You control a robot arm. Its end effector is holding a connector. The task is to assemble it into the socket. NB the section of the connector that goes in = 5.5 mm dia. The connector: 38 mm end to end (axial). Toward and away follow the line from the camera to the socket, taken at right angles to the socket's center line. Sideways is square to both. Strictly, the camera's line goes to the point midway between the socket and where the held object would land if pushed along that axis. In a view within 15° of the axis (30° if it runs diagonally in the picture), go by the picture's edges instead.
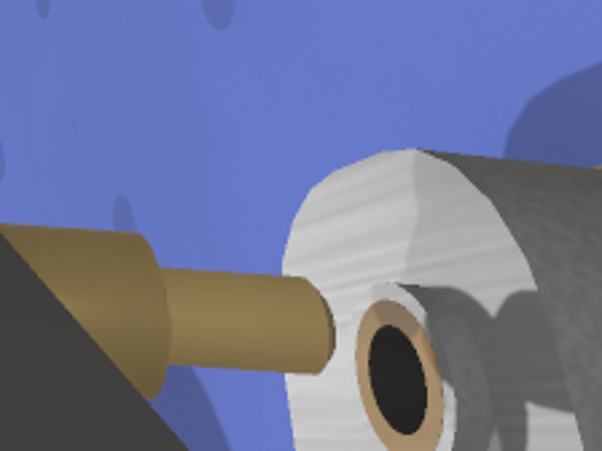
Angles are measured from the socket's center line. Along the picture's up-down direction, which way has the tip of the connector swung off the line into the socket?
Upward

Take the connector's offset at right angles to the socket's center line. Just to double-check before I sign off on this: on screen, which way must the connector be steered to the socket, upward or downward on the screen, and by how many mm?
Downward, 2 mm

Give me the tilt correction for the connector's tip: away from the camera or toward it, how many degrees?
Away from the camera, 2°

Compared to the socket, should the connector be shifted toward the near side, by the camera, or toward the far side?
Toward the near side, 1 mm.
